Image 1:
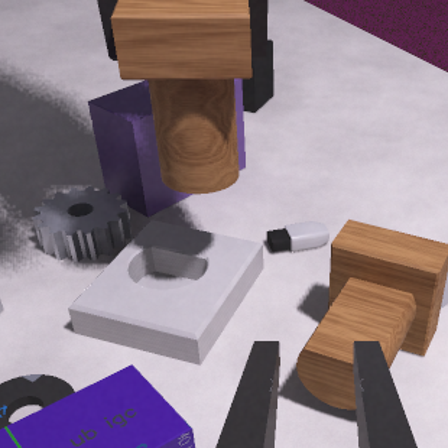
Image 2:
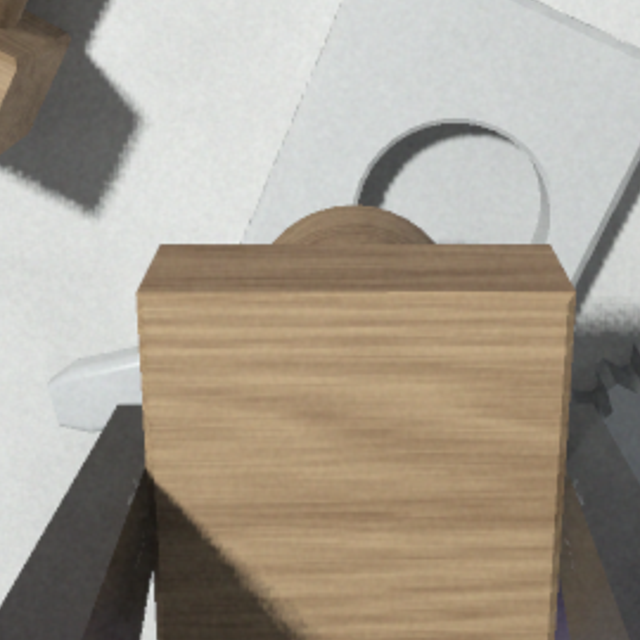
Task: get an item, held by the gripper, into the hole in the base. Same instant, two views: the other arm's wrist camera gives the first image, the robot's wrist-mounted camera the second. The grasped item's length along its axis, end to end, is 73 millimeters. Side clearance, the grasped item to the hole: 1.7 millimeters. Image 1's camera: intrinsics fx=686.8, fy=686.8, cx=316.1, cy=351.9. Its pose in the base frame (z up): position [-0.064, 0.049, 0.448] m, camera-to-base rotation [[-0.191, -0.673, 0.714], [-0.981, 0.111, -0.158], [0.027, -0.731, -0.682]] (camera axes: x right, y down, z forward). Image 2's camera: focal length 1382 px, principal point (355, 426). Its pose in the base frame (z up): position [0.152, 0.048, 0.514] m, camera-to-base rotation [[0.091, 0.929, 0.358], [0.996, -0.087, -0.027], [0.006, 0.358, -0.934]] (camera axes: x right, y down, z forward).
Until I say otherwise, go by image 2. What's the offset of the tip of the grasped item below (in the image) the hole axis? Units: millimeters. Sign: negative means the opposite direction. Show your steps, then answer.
Leading end at (353, 308), hole at (453, 222)
Gap along the axis ≈ 44.2 mm
Pushed straight in, it lands at (352, 243)
Its miss has a component of 21.6 px down in the image
Scale that way ≈ 5.14 px/mm
Offset = 21.6 / 5.14 = 4.2 mm
=> 4.2
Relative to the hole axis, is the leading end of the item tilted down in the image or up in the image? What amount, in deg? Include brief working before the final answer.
Leading end at (353, 308)
50 mm back along its center line: (355, 422)
If it were straight, that would be at (355, 416)
The difference has a component of 6.0 px down in the image
At about 7.29 px/mm, that's 6.0 / 7.29 = 0.8 mm
Its tail end leans asin(0.8 / 50) = 1° that way, so its leading end points up in the image
=> Up, 1°
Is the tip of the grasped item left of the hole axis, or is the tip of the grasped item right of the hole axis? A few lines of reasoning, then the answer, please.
Leading end at (353, 308), hole at (453, 222)
Gap along the axis ≈ 44.2 mm
Pushed straight in, it lands at (352, 243)
Its miss has a component of 100.8 px left
Scale that way ≈ 5.22 px/mm
Offset = 100.8 / 5.22 = 19.3 mm
=> Left
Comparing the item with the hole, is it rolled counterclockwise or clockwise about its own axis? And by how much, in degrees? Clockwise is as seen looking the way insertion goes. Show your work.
Across its leading end, its midline runs from (249, 308) to (457, 307)
Matched to the hole, that would run from (257, 267) to (447, 347)
So it's rolled about 24° counterclockwise
=> Counterclockwise, 24°
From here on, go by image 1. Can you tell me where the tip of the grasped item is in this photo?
(200, 174)
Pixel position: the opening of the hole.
(167, 264)
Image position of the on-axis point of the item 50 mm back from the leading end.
(189, 57)
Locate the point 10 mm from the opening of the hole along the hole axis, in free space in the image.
(165, 246)
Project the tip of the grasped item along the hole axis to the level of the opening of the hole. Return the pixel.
(208, 257)
